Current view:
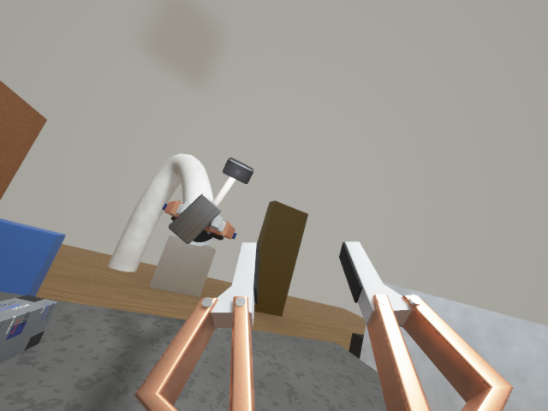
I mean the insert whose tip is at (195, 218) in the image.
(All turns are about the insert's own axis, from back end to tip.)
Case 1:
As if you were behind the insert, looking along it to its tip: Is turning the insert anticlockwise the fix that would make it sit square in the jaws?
no
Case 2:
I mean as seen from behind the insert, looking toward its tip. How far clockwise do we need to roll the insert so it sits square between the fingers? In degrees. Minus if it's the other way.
19
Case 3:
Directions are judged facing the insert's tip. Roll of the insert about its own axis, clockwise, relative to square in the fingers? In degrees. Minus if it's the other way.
19
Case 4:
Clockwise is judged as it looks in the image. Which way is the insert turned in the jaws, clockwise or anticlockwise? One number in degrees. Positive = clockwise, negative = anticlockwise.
19
